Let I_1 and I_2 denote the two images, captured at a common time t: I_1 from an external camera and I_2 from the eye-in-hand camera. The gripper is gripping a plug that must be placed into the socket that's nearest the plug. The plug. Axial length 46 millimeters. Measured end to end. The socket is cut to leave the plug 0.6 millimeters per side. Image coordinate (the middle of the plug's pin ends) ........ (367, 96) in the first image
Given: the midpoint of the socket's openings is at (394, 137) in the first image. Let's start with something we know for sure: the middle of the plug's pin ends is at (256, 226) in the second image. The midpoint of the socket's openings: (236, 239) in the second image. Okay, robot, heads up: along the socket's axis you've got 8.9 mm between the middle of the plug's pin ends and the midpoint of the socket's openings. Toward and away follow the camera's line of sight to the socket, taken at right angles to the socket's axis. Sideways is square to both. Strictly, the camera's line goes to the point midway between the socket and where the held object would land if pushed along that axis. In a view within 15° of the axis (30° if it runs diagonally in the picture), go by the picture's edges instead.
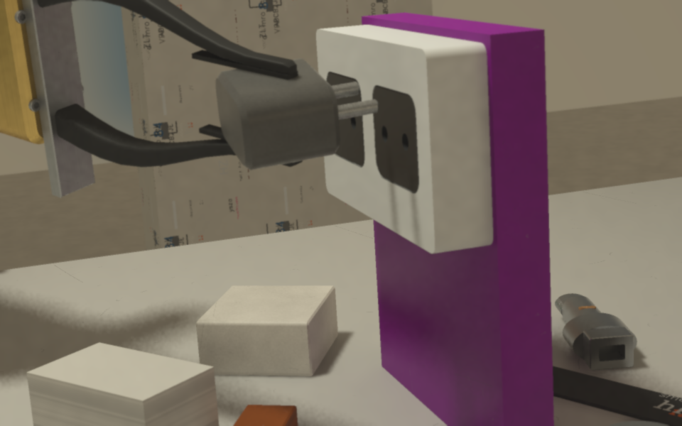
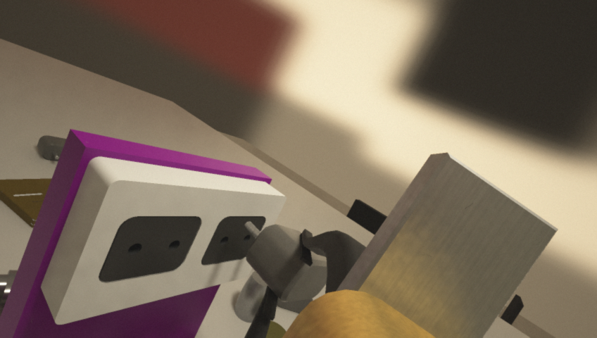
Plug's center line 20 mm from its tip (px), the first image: (308, 107)
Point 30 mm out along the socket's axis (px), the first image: (308, 148)
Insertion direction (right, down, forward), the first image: [0.95, -0.13, 0.30]
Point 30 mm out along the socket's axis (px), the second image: (270, 271)
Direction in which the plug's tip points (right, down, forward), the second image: [-0.67, -0.50, 0.54]
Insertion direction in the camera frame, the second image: [-0.72, -0.45, 0.53]
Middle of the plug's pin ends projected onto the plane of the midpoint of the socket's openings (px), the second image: (247, 218)
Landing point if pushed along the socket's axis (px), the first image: (392, 93)
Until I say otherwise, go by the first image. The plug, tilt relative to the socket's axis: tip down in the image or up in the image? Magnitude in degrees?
4° up
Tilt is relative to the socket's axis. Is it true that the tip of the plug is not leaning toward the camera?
No
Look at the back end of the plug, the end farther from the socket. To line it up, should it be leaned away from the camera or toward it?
Toward it
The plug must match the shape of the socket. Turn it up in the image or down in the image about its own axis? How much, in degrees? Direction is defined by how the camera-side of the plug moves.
11° up
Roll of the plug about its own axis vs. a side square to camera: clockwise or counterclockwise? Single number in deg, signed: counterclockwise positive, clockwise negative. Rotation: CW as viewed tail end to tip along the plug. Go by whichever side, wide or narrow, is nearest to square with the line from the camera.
-21
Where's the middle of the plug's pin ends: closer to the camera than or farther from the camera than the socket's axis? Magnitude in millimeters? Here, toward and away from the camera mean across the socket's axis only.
2.9 mm closer
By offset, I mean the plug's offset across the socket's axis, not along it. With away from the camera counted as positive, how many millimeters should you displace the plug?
2.9 mm
